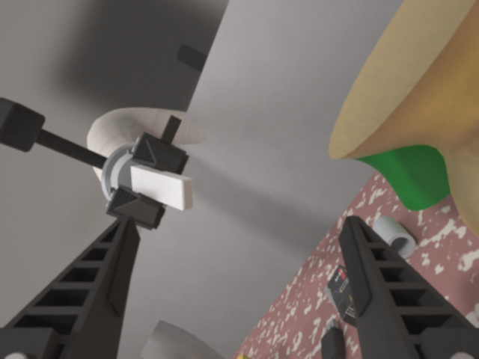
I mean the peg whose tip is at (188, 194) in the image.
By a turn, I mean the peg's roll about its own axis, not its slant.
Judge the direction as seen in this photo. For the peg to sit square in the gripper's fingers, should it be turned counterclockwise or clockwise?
Clockwise

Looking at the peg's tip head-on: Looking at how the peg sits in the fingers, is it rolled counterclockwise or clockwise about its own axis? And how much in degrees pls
Counterclockwise, 30°
